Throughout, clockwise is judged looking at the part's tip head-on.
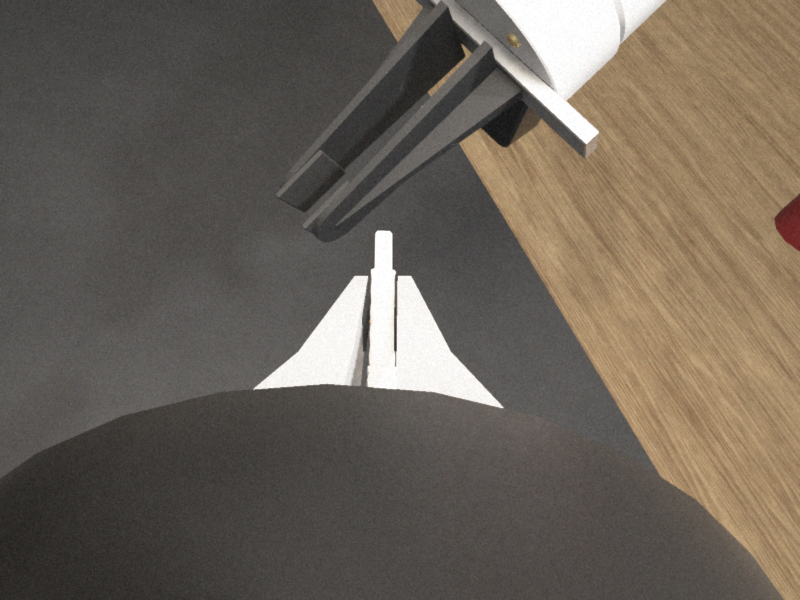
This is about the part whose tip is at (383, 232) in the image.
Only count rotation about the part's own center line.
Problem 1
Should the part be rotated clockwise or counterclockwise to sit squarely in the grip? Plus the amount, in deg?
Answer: Clockwise, 8 deg
